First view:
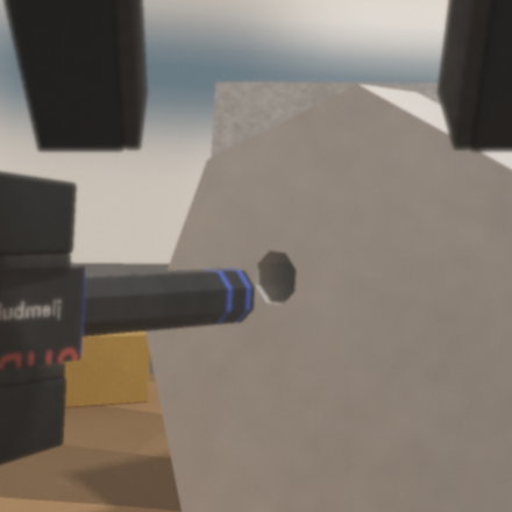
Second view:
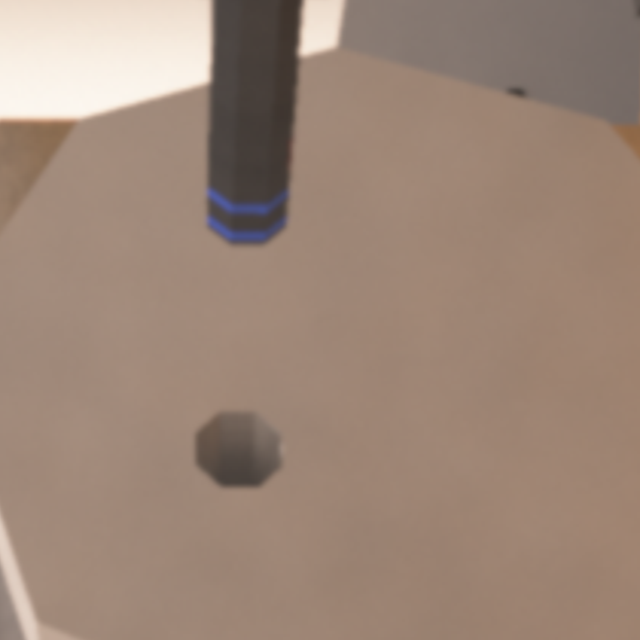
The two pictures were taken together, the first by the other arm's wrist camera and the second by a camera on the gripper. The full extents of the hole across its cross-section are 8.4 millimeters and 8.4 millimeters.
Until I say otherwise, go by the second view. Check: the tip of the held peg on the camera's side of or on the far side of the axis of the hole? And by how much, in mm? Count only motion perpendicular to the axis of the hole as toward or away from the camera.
Far side, 11.2 mm

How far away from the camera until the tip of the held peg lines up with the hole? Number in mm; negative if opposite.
-11.2

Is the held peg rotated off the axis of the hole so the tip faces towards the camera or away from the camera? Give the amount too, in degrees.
0°
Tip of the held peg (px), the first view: (235, 295)
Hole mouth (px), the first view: (275, 277)
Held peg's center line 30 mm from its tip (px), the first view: (62, 306)
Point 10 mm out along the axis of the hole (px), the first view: (232, 279)
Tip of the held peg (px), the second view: (246, 214)
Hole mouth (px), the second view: (239, 448)
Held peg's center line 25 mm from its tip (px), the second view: (256, 8)
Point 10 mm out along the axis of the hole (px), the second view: (241, 386)
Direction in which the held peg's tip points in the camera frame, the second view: [0.00, 0.75, 0.67]
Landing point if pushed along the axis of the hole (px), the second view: (240, 351)
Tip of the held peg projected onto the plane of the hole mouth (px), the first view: (330, 289)
